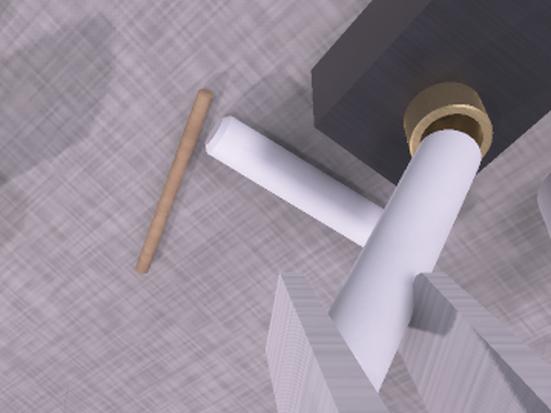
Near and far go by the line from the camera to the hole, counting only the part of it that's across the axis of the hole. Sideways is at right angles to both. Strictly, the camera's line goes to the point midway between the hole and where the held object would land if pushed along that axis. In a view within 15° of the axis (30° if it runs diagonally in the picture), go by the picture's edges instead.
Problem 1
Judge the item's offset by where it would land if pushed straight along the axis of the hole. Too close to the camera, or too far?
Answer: Too close.
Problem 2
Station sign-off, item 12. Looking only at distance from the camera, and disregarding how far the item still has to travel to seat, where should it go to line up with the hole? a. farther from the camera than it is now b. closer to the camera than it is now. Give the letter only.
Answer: a
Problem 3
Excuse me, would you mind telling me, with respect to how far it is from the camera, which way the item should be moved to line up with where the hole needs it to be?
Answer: Farther from the camera
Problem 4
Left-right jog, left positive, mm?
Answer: -0.8 mm
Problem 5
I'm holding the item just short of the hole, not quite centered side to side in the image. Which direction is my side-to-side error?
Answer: Leftward.
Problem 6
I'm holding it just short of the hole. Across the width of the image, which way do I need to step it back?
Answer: To the right.
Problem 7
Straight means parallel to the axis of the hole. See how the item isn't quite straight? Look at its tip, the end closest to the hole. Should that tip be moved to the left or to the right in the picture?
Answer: Left
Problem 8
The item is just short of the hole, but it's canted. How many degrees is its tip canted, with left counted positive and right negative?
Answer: -20.4°
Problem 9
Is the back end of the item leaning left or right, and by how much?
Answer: Left, 20.4°
